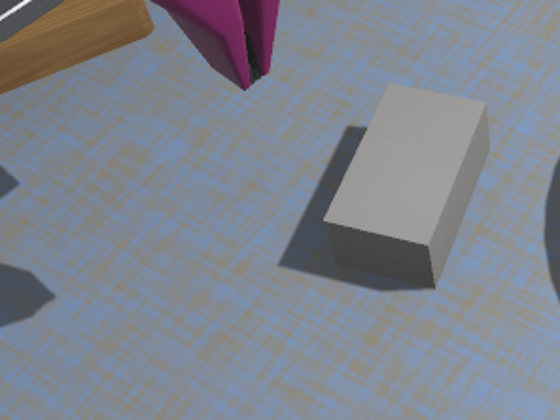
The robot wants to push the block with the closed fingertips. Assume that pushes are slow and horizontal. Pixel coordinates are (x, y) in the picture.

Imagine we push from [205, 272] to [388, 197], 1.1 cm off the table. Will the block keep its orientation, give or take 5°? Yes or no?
No
